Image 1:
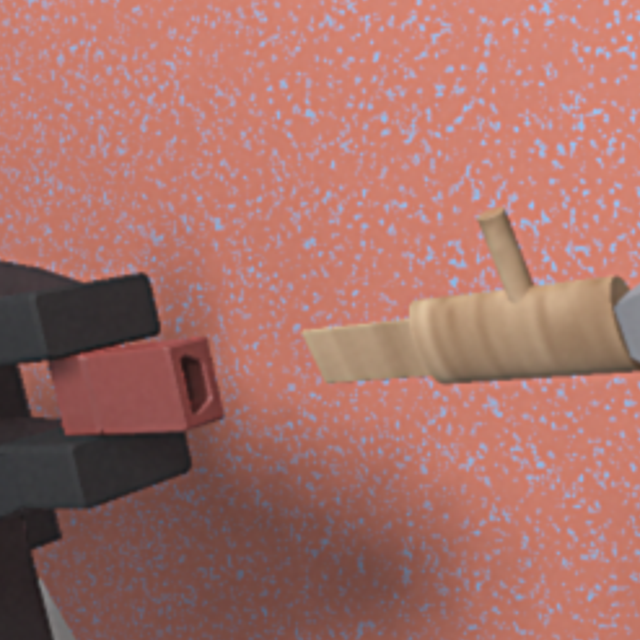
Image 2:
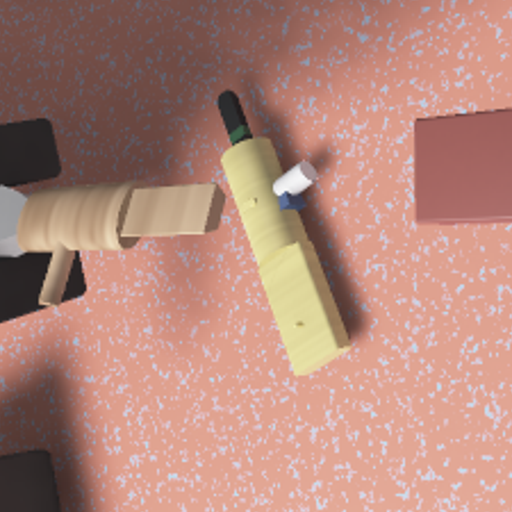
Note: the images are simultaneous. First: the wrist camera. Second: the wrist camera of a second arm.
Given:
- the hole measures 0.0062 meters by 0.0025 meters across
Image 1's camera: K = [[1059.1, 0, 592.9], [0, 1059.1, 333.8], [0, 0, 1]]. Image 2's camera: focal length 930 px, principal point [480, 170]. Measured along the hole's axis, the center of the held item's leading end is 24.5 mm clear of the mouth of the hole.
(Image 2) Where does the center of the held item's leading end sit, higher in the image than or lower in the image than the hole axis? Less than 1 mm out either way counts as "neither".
lower

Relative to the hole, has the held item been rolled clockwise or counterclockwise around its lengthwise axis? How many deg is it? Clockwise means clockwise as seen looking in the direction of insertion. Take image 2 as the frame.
counterclockwise, 17 degrees

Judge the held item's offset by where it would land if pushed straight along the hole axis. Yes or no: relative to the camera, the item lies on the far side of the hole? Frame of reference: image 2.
No

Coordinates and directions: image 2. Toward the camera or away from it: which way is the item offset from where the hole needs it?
Toward

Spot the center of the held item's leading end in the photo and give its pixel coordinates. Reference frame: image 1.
[319, 353]

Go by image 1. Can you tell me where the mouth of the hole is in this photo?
[197, 382]

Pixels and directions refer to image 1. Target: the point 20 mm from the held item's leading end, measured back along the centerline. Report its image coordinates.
[488, 337]

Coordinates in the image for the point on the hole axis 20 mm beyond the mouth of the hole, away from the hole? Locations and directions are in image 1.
[325, 372]

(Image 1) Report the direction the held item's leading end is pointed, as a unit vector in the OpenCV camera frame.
[-0.84, 0.07, 0.54]

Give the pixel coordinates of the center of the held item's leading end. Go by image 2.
[216, 210]

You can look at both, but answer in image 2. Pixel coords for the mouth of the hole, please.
[431, 173]

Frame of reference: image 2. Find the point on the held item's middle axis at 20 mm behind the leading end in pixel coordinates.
[100, 216]

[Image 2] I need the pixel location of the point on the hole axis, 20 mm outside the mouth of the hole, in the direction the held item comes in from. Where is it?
[278, 184]

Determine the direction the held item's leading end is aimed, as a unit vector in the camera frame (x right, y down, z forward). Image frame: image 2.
[0.83, -0.06, -0.56]

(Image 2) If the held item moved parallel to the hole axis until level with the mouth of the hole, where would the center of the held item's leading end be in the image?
[401, 200]

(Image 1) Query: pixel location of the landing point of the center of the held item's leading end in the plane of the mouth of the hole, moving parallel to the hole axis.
[157, 368]

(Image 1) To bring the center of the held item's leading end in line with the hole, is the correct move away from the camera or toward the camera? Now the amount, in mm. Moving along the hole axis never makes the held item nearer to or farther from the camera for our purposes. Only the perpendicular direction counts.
away, 5 mm

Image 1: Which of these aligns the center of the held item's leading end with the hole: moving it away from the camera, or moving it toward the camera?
away
